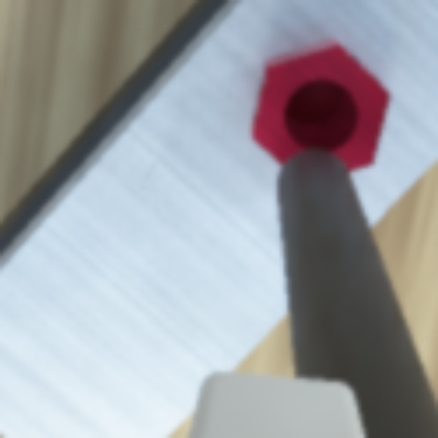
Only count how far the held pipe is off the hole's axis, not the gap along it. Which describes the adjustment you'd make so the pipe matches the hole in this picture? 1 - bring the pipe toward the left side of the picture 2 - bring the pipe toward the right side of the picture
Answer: 2
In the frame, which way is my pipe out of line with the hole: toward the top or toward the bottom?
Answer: bottom
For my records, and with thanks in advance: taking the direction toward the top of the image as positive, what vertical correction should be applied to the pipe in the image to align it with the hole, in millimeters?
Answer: +6.1 mm
